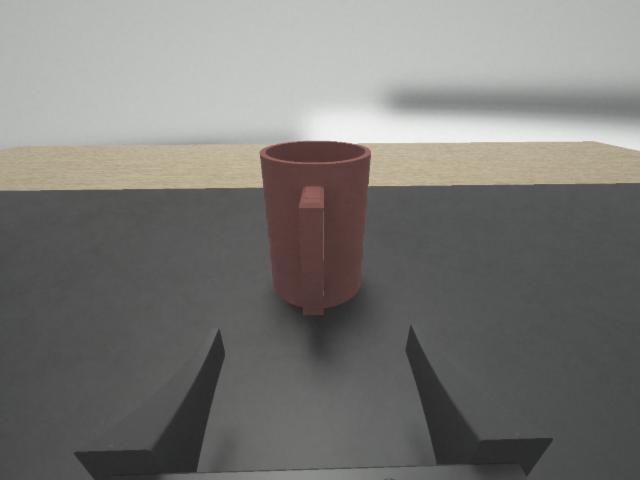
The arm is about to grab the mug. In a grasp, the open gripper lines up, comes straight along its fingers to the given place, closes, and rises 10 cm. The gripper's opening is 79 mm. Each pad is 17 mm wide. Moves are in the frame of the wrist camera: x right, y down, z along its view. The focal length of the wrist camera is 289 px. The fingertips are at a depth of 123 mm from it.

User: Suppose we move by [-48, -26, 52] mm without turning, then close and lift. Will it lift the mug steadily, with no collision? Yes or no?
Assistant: No
